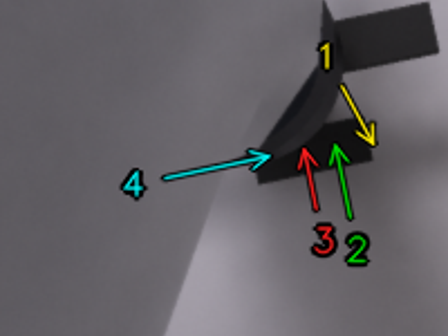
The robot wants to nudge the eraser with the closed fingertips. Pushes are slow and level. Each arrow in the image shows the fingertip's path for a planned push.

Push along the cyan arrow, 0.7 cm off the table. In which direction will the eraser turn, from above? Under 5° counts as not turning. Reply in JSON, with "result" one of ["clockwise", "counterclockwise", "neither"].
{"result": "neither"}
